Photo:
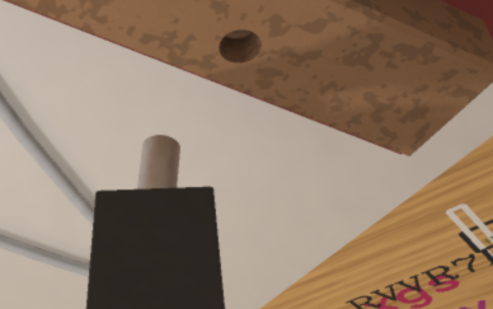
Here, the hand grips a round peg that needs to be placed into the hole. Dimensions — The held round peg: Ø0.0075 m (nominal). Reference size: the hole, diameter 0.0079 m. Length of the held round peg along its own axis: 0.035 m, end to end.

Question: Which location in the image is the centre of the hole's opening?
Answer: x=240, y=46
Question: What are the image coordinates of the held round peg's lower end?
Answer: x=161, y=144
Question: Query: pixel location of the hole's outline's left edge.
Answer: x=218, y=48
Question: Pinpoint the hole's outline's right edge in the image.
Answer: x=261, y=45
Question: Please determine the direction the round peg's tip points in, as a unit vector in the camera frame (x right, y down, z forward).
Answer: [0.12, -0.79, 0.60]
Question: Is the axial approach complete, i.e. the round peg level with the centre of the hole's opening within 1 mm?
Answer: no
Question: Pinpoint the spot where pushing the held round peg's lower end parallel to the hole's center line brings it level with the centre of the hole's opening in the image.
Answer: x=161, y=117
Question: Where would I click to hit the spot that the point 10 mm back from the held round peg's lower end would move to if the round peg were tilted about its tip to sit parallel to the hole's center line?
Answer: x=161, y=183
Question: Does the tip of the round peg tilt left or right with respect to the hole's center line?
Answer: right
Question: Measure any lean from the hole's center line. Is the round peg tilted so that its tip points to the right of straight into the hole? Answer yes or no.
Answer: yes
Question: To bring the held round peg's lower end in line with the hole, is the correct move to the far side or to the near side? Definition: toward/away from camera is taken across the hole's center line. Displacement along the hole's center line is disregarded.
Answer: near side
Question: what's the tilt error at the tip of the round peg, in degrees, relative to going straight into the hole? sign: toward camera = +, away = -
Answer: +4.8°
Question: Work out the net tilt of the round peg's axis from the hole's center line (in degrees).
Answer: 7.4°
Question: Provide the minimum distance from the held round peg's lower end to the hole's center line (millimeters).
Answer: 23 mm
